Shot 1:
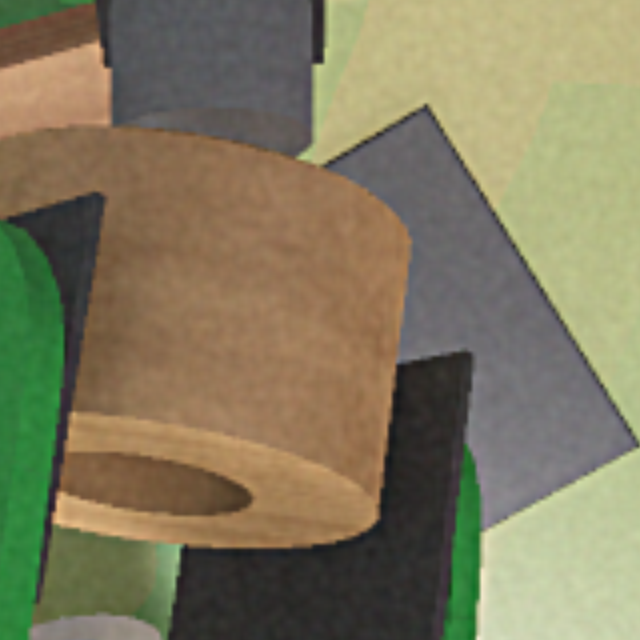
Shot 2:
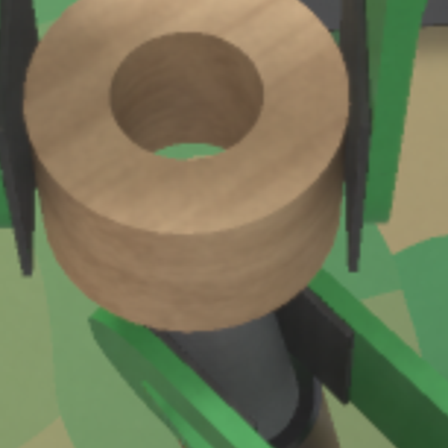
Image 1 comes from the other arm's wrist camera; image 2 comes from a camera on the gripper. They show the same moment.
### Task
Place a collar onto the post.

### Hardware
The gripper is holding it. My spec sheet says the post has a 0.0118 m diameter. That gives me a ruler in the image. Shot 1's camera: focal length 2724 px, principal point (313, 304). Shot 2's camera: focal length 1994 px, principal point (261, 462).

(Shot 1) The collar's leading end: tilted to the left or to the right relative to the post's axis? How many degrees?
9° right
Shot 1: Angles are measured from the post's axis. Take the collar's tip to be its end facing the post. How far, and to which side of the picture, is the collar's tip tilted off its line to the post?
9° to the right
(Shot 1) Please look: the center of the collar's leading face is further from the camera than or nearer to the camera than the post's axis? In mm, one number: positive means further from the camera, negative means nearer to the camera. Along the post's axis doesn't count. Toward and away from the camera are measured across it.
-1.0
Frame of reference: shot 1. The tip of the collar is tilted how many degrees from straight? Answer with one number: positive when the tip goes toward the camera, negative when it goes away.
-4°
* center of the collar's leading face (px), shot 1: (182, 215)
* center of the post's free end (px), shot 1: (212, 140)
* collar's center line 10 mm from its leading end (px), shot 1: (157, 383)
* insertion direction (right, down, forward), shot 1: [-0.02, -0.97, 0.26]
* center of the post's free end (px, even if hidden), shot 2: (179, 234)
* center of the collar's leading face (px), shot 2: (192, 202)
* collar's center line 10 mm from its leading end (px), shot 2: (188, 136)
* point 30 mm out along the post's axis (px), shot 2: (105, 46)
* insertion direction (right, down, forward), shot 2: [0.15, 0.37, 0.92]
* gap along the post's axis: 4.8 mm
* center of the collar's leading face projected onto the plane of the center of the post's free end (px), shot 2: (201, 228)
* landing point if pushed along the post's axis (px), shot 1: (181, 135)
